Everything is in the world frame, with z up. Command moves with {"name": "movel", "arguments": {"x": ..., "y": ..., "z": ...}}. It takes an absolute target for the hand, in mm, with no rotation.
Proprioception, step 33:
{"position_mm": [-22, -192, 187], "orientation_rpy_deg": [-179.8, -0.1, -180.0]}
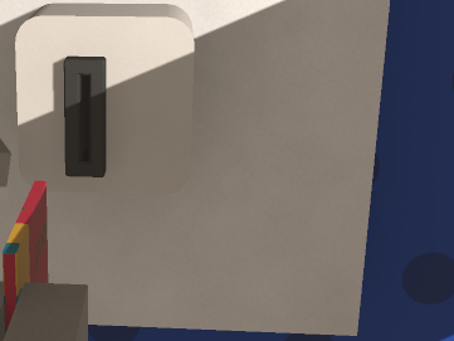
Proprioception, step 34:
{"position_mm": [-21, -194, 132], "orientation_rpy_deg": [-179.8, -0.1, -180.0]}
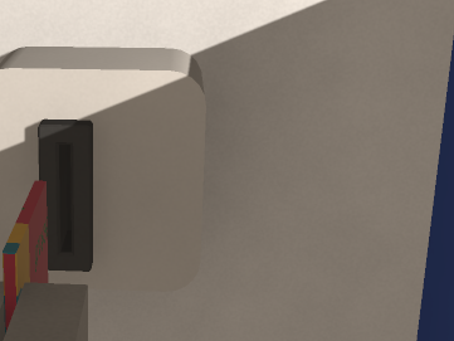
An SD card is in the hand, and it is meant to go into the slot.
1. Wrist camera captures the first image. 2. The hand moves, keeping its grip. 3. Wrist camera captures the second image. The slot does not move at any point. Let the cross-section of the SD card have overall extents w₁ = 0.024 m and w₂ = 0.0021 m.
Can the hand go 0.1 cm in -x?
{"name": "movel", "arguments": {"x": -22, "y": -194, "z": 132}}
